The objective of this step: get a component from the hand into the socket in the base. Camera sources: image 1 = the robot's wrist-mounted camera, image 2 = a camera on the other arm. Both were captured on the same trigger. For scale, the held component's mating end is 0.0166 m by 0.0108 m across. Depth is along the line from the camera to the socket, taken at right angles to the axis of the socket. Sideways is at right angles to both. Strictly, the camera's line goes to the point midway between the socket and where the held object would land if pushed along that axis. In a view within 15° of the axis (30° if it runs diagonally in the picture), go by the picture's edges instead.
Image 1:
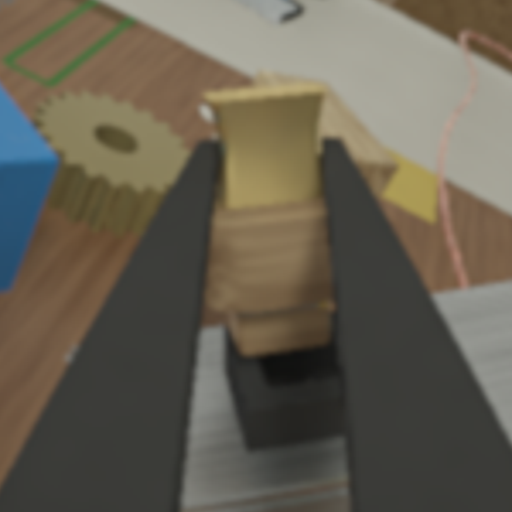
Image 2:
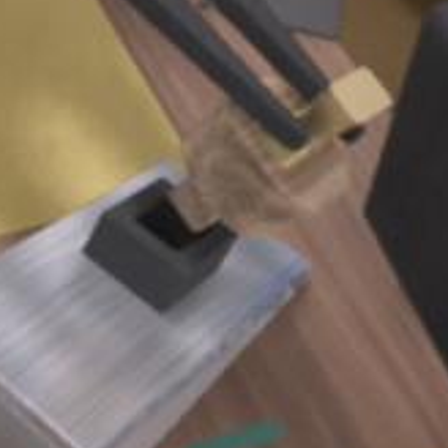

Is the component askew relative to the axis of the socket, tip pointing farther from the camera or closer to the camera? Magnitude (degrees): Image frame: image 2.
Farther, 5°
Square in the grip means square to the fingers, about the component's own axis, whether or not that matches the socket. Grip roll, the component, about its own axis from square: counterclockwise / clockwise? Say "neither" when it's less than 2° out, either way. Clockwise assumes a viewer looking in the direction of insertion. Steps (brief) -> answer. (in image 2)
Across its tip, its midline runs from x=183, y=183 to x=210, y=222
Square in the fingers, that would run from x=185, y=182 to x=207, y=223
So it's rolled about 13° counterclockwise
=> Counterclockwise
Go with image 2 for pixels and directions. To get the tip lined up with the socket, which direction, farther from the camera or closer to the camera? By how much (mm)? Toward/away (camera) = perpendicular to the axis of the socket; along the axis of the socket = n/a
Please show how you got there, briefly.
Image 2: tip at x=196, y=202, socket at x=173, y=221
Image 1: tip at x=279, y=338, socket at x=307, y=354
Let g be the gap along the axis, d the offset away from image 2's camera, and s the offset to the right in image 2
s ≈ 2.2 mm
In image 2 it looks 6.3 mm out along the axis: 0.86 g + 0.51 d = 6.3
In image 1 it looks -5.3 mm across the axis (right is positive): -0.86 d - 0.52 s = -5.3
Solving: g = 4.5 mm, d = 4.8 mm
=> Closer, 4.8 mm
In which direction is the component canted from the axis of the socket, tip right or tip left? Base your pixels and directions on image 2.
Left
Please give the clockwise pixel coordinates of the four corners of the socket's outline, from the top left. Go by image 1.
x=255, y=340, x=342, y=327, x=360, y=369, x=269, y=384
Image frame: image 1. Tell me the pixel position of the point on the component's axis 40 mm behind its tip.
x=267, y=124
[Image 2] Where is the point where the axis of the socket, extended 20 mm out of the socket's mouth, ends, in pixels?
x=214, y=152
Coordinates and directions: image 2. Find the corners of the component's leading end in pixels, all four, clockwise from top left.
x=166, y=193, x=199, y=174, x=226, y=212, x=194, y=232
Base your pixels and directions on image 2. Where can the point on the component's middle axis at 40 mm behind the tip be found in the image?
x=339, y=109
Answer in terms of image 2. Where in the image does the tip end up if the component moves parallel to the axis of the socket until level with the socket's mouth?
x=188, y=217
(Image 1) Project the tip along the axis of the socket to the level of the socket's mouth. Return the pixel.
x=279, y=355
